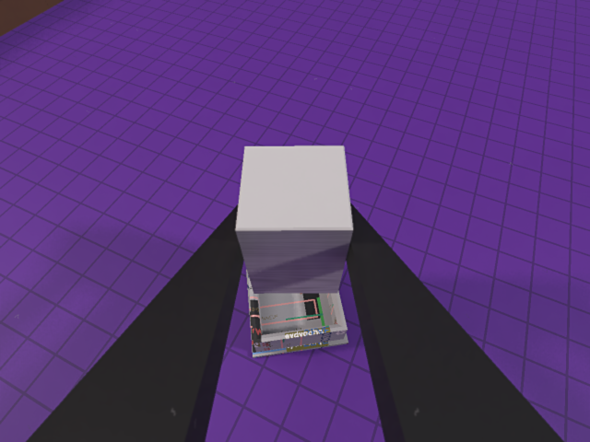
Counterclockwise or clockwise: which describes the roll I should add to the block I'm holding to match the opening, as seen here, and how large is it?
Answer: Counterclockwise, 8.3°.
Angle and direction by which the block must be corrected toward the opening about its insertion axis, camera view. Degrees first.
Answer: 8.3° counterclockwise
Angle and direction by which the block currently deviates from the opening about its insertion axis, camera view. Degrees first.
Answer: 8.3° clockwise
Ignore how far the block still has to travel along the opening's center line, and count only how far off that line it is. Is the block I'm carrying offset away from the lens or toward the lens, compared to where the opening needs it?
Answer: It's offset away from the lens.
